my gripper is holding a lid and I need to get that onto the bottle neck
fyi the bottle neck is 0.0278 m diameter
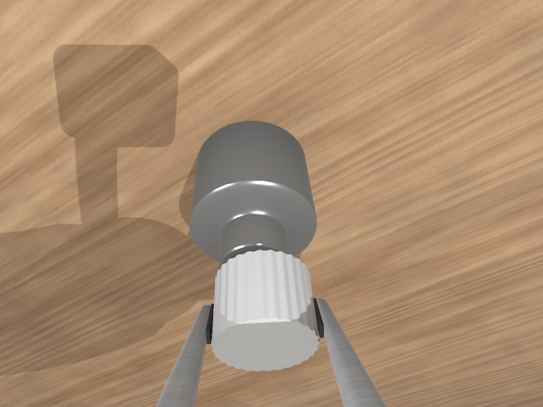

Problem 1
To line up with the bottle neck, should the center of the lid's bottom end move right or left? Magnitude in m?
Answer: Left, 0.003 m
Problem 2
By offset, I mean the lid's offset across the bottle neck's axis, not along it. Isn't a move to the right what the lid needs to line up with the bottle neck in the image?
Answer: No
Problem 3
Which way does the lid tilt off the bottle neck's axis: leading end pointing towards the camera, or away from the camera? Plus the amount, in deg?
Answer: 0°
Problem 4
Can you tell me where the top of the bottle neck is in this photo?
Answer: (254, 268)
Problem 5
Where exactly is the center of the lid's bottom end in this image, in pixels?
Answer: (262, 280)
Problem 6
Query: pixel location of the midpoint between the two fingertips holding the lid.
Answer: (264, 306)
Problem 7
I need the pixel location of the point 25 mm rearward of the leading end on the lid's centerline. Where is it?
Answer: (265, 341)
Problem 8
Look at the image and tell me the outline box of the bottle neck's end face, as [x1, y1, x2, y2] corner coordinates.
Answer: [220, 245, 288, 288]
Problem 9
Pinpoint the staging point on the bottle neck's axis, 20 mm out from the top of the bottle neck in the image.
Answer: (256, 313)
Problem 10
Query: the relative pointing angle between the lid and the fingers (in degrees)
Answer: 28°
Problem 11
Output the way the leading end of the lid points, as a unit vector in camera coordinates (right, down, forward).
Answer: [-0.05, -0.68, 0.73]
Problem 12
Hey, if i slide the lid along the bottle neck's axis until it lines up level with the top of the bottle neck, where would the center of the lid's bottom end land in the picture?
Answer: (262, 266)
